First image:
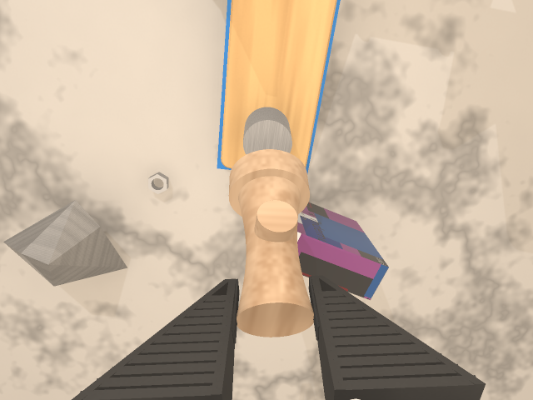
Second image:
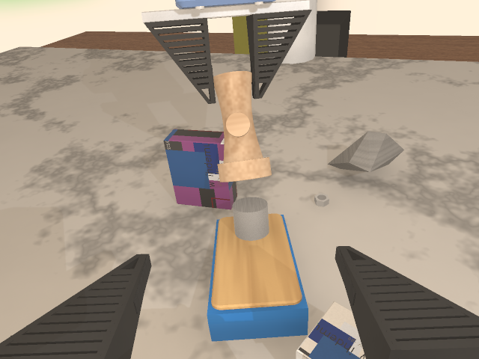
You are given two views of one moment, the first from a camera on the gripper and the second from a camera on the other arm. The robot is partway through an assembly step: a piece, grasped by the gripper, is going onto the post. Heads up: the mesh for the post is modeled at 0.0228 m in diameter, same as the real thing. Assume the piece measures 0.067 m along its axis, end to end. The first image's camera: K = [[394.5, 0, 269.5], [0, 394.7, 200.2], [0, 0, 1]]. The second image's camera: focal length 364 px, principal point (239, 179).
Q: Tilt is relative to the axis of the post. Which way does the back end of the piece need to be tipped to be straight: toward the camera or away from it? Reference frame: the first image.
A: The back end needs to be tipped toward the camera.

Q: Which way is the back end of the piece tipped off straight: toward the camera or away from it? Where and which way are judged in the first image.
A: The back end is tipped away from the camera.

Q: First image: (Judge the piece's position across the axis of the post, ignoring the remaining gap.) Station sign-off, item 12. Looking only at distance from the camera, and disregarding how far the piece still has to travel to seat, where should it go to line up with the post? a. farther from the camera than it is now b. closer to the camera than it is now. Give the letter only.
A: b
